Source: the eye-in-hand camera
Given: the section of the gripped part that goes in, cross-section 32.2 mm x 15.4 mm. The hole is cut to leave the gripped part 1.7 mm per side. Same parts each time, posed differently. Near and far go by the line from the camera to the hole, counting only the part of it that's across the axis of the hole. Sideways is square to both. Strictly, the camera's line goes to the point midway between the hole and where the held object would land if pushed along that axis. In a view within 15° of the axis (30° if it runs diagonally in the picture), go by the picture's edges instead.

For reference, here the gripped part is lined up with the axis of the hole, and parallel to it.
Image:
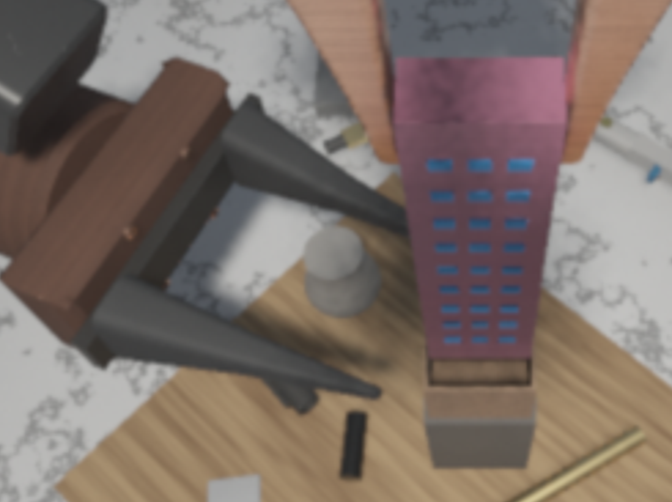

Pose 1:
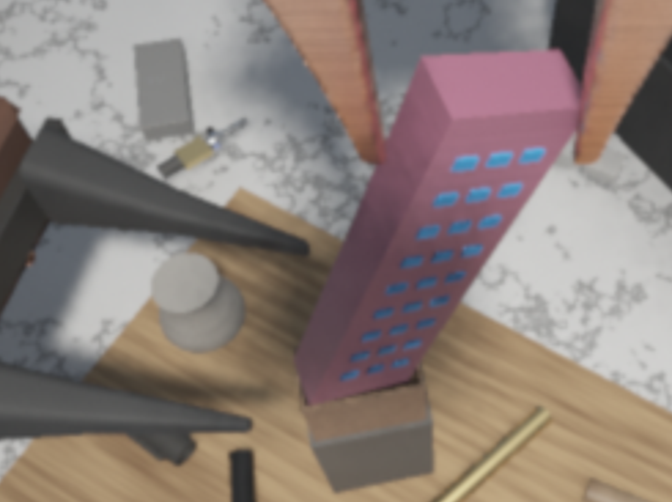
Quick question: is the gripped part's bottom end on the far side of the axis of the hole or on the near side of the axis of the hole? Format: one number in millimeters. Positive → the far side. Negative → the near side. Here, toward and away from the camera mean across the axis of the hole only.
-2.9
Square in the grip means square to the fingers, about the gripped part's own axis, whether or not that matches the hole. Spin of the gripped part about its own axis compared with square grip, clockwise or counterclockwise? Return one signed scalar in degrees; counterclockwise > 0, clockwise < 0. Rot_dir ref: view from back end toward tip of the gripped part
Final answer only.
25.0
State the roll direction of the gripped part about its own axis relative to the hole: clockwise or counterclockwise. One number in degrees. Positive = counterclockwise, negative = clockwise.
11.2
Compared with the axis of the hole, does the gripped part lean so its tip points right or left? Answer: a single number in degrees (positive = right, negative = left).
-19.9
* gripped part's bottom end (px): (351, 370)
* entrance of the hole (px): (358, 366)
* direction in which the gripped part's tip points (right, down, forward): [-0.35, 0.55, 0.76]

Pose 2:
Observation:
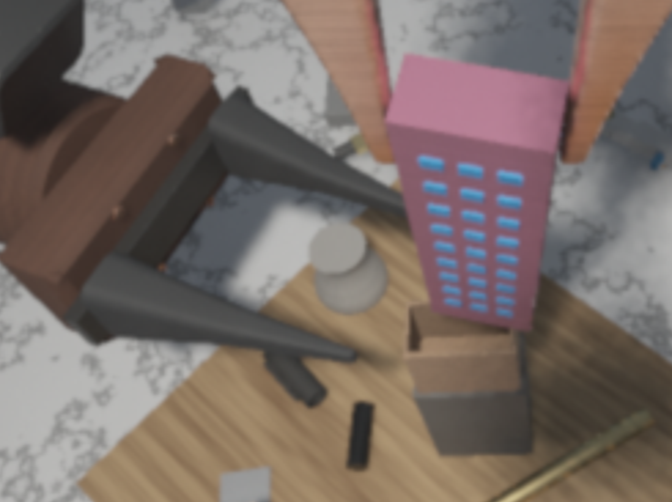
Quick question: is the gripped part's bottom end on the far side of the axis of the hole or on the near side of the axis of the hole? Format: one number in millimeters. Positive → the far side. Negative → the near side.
-2.4
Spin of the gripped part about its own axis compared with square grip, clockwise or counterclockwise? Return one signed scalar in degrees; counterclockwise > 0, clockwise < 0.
-12.2
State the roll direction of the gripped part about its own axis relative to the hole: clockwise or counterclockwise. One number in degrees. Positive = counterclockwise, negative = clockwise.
-12.6
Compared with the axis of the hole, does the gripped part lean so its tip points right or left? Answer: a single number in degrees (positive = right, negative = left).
-2.1
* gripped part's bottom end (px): (485, 299)
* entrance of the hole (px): (459, 326)
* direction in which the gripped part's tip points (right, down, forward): [0.02, 0.35, 0.94]

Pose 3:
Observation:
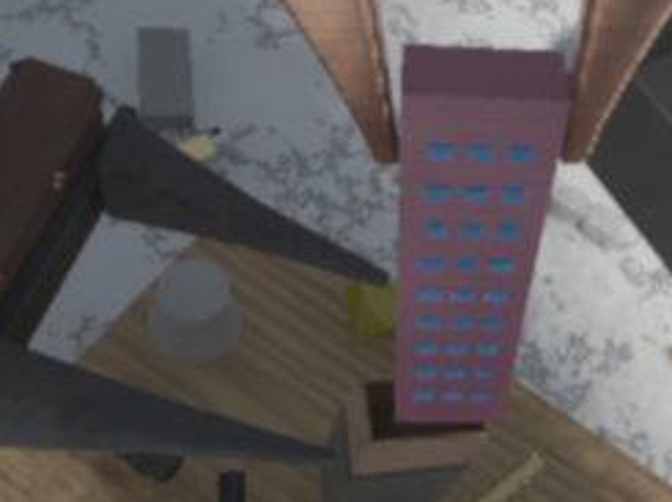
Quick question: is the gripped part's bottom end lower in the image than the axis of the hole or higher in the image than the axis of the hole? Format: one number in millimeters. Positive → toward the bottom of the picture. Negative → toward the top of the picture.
-0.9
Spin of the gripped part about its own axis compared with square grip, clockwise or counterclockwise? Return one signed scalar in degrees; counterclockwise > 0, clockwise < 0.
2.0
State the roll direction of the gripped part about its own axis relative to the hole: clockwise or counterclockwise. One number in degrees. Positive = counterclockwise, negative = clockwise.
-10.0
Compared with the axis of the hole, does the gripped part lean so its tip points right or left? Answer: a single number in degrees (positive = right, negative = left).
9.8
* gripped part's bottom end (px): (448, 399)
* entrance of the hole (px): (424, 406)
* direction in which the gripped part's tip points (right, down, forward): [-0.08, 0.63, 0.77]

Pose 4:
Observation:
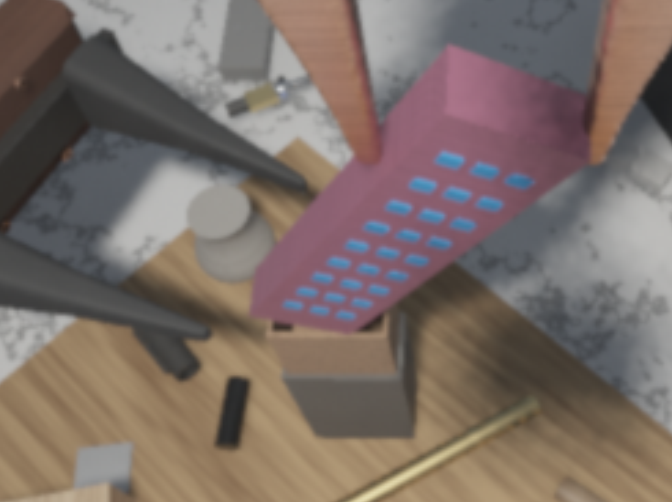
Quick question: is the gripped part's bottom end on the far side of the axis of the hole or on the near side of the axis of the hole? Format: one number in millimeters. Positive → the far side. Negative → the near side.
-0.8
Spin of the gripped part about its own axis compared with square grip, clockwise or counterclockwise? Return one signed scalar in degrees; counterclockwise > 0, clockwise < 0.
-1.3
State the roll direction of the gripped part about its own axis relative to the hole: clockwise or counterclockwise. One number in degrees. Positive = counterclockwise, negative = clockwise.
0.5
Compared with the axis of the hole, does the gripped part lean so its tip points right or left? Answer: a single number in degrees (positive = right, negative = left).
-24.9
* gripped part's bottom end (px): (303, 302)
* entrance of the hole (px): (329, 305)
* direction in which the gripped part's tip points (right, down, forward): [-0.49, 0.35, 0.80]

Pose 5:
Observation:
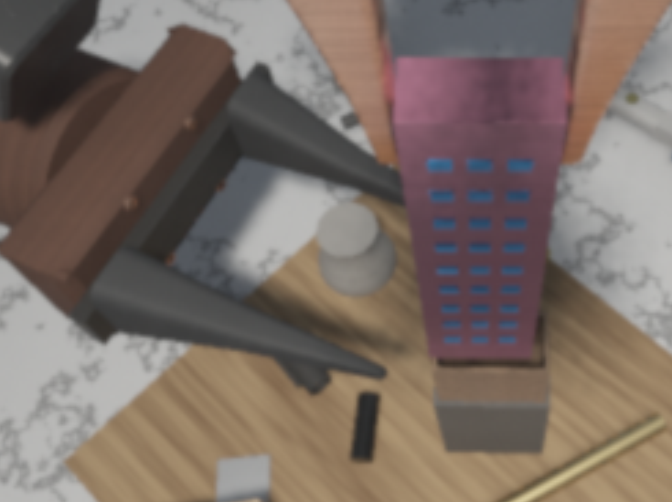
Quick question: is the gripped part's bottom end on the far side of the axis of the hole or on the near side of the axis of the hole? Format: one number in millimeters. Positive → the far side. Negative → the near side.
-1.3
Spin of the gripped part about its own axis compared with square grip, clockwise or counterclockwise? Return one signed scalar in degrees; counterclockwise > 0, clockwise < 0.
0.0
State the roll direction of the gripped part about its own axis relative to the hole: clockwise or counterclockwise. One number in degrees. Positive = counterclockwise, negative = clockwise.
1.6
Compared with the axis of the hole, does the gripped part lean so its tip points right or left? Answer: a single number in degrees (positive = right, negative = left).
-1.6
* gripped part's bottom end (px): (479, 335)
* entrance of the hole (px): (490, 340)
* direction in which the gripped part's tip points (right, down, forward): [0.00, 0.46, 0.89]

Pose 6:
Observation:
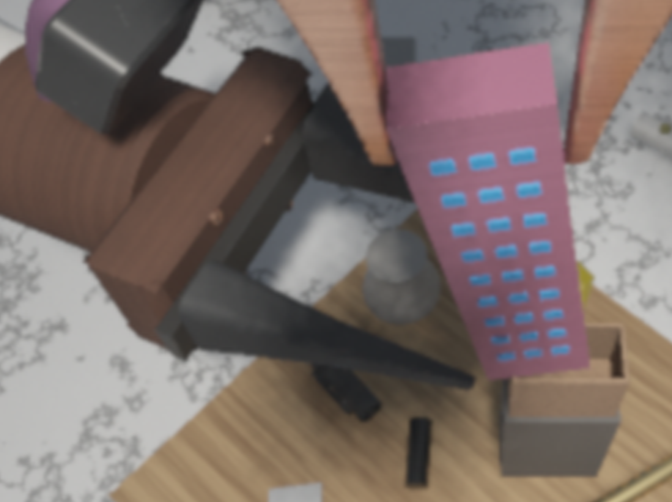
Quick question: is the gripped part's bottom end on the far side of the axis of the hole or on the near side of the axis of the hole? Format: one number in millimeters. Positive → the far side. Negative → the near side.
-8.4
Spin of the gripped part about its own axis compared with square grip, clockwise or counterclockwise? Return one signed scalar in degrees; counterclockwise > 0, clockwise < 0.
3.2
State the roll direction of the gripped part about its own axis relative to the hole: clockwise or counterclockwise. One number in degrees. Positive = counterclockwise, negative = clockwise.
3.2
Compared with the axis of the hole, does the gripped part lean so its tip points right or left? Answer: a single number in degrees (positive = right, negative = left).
9.0
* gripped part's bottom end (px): (536, 351)
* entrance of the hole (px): (569, 352)
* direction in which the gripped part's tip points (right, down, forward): [0.16, 0.50, 0.85]
